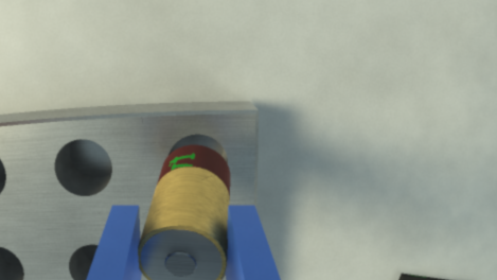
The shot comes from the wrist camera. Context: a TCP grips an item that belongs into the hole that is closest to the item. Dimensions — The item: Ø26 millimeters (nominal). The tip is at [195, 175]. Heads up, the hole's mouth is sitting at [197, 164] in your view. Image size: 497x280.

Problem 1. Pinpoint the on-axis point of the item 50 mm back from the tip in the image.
[181, 262]
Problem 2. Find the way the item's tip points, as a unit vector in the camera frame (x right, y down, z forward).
[0.10, -0.59, 0.80]
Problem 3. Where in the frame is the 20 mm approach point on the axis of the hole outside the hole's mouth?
[198, 177]
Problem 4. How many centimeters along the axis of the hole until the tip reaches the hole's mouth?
2.77 cm
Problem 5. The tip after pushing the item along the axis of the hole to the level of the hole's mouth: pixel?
[194, 156]
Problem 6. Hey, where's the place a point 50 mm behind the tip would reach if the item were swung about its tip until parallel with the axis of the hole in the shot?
[198, 229]
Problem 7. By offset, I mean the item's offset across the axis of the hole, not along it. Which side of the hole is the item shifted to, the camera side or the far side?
The camera side, 3.3 mm.
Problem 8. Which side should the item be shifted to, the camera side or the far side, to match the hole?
The far side, 3.3 mm.
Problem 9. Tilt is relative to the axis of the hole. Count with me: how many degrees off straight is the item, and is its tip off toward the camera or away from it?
12 degrees, toward the camera.
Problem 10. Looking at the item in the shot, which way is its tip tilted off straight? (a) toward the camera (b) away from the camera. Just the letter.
a
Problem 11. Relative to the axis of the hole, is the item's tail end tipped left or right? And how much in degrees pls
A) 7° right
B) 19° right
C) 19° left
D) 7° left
D
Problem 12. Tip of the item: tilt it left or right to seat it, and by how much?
Left by 7°
